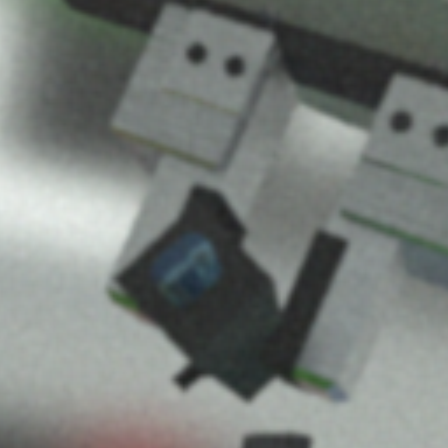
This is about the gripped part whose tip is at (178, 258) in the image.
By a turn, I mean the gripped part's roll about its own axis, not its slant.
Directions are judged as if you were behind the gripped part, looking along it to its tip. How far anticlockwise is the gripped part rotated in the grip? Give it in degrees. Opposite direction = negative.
23
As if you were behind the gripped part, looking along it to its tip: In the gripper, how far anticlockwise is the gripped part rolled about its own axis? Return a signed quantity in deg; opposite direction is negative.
23
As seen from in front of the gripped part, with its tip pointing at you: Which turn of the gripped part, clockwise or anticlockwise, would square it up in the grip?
Anticlockwise
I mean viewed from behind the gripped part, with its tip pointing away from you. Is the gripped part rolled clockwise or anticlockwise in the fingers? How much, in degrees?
Anticlockwise, 23°
